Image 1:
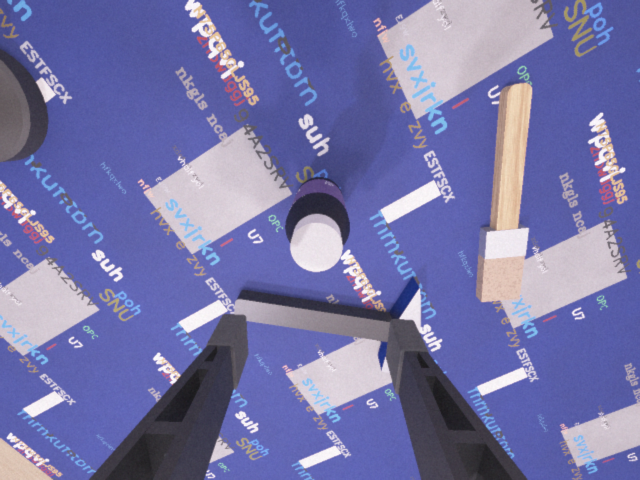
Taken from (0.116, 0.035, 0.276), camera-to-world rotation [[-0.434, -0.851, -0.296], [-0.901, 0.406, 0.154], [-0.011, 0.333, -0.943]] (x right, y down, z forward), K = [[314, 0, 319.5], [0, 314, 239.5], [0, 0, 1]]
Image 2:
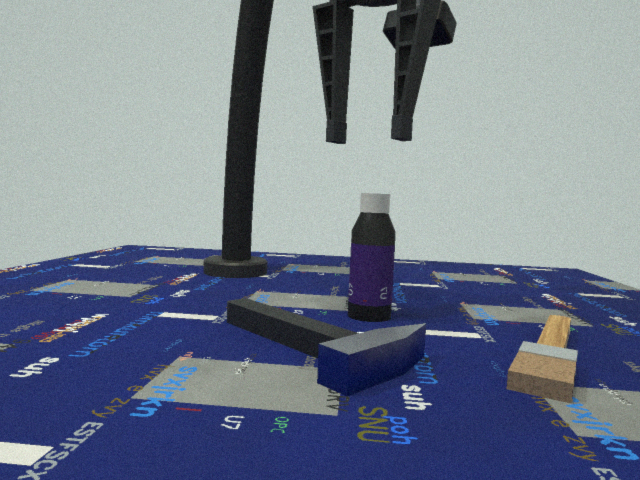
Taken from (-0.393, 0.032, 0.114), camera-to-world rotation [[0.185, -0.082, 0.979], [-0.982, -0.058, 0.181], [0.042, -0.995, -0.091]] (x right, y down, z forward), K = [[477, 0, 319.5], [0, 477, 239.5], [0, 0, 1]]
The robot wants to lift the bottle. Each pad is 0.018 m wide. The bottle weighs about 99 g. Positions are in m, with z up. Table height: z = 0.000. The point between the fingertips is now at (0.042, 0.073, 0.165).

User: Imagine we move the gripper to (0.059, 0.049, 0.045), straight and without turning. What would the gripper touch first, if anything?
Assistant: The bottle

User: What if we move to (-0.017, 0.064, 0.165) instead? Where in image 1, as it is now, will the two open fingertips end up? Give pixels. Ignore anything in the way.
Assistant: (327, 424) and (452, 427)

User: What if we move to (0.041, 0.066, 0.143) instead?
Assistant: (271, 304) and (393, 308)

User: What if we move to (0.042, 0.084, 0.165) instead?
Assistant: (224, 344) and (362, 349)

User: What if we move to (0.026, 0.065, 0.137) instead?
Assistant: (289, 319) and (403, 323)

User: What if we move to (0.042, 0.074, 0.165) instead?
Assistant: (244, 336) and (384, 340)

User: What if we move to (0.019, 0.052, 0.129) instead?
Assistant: (318, 313) and (427, 316)

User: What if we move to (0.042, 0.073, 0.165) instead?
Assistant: (247, 335) and (387, 339)
